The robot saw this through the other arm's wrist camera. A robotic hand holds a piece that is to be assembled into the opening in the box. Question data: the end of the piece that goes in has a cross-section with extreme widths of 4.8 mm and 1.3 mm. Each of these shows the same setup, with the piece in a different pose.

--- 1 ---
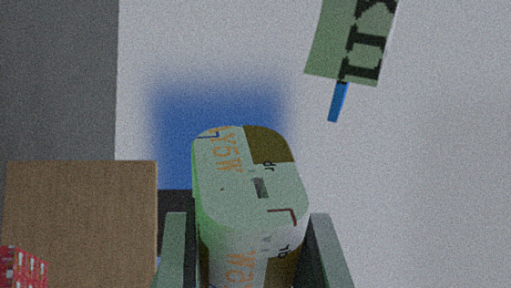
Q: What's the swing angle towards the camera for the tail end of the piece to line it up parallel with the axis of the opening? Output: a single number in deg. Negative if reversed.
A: -3.4
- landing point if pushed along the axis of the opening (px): (314, 195)

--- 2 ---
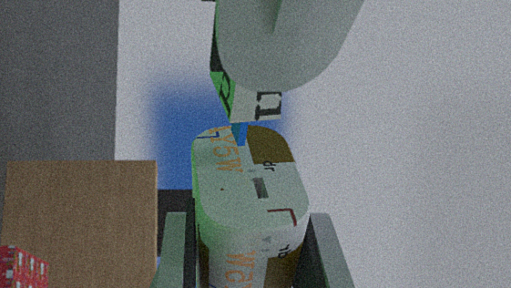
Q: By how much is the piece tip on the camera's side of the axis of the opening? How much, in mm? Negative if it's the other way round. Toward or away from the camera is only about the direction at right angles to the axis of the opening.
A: -10.2
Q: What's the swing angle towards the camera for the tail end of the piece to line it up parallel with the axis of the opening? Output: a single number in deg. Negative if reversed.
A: -3.2
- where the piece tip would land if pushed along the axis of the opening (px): (236, 149)
